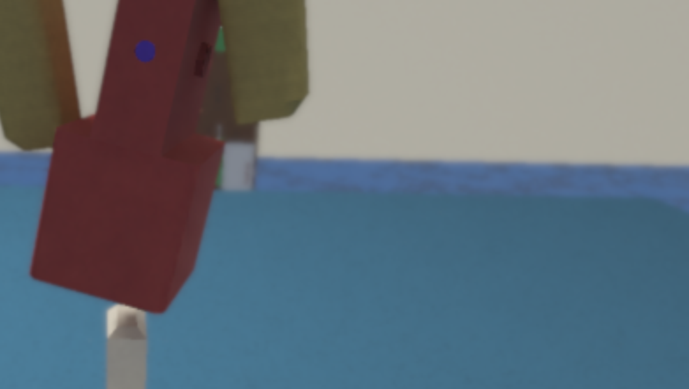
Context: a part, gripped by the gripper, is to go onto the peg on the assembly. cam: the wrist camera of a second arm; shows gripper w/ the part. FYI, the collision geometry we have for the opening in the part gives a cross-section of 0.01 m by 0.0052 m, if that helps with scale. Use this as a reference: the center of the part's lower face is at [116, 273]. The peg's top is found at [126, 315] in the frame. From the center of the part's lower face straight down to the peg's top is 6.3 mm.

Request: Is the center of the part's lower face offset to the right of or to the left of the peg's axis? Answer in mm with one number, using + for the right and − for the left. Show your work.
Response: Bottom at [116, 273], peg at [126, 315]
Gap along the axis ≈ 6.3 mm
Pushed straight on, it lands at [115, 328]
Its miss has a component of 10.9 px to the left
Scale that way ≈ 8.92 px/mm
Offset = 10.9 / 8.92 = 1.2 mm
=> -1.2

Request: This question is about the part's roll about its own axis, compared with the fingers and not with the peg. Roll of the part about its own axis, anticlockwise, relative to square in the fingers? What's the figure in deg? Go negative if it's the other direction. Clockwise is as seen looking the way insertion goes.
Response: +3

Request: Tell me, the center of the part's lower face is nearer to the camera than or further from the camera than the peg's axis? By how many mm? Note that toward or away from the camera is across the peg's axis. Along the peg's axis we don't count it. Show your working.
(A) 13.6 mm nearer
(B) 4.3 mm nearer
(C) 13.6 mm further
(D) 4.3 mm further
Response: Bottom at [116, 273], peg at [126, 315]
Gap along the axis ≈ 6.3 mm
Pushed straight on, it lands at [115, 328]
Its miss has a component of 13.3 px nearer to the camera
Scale that way ≈ 3.12 px/mm
Offset = 13.3 / 3.12 = 4.3 mm
=> B

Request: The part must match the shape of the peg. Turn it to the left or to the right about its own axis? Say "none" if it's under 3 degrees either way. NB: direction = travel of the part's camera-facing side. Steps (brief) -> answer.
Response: Across its bottom, its midline runs from [54, 256] to [180, 291]
Matched to the peg, that would run from [51, 260] to [181, 286]
So it's rolled about 14° to the left
=> right

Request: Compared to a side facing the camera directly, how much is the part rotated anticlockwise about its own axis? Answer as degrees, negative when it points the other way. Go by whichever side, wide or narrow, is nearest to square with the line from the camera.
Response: -10
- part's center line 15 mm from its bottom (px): [146, 137]
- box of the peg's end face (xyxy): [117, 304, 137, 326]
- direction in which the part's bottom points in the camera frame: [-0.22, 0.91, 0.35]
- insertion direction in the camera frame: [-0.03, 0.93, 0.37]
